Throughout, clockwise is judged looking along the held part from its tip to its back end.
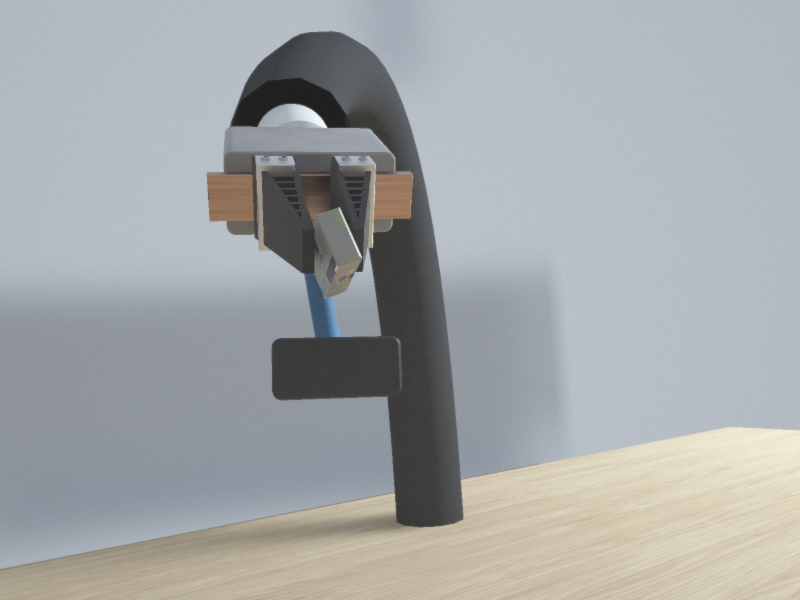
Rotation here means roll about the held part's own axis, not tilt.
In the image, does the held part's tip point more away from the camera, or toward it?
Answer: toward
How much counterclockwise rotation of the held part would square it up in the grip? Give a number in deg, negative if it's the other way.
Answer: -18.9
